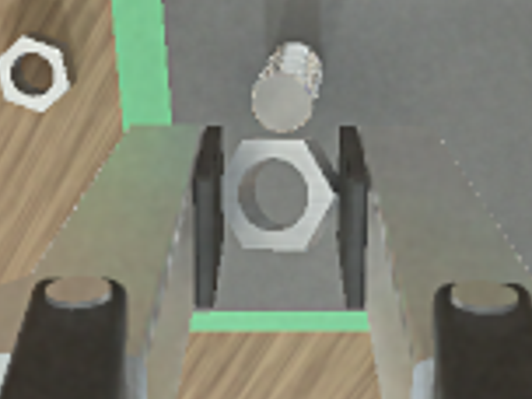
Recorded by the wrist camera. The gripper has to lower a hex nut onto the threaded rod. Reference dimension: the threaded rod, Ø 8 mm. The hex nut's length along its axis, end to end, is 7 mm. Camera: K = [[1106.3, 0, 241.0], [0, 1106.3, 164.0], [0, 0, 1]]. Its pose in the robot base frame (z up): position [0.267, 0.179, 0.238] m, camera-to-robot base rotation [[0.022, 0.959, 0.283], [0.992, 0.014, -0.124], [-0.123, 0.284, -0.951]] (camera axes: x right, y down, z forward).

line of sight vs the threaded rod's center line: 14°
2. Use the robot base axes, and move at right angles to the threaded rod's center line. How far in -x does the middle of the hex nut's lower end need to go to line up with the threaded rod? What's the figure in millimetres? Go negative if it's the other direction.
9.8
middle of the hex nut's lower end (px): (288, 190)
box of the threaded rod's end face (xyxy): [251, 73, 312, 132]
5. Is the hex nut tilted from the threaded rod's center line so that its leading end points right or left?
right
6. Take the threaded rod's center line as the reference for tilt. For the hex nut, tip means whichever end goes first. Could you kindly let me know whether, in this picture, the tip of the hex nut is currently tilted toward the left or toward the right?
The tip is tilted toward the right.
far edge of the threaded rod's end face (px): (272, 131)
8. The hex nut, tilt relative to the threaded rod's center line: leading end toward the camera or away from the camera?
away
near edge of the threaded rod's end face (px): (290, 74)
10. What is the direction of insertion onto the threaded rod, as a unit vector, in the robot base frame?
[0.00, 0.00, -1.00]
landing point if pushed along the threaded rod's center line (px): (291, 178)
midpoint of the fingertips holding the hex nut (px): (280, 182)
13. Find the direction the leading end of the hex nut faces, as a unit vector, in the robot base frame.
[0.23, 0.18, -0.96]
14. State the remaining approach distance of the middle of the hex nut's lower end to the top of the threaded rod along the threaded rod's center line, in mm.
Hard to tell from nearly end-on: about 0 to 7 mm. A look from the side would settle it.
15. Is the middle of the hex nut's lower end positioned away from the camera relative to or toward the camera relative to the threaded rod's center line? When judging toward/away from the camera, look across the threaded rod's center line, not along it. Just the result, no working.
away
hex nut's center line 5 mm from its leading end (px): (277, 193)
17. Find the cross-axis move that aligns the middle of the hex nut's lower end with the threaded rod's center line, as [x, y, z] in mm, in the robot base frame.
[-9.8, -1.2, 0.0]
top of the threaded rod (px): (281, 103)
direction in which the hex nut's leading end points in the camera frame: [0.31, -0.05, 0.95]
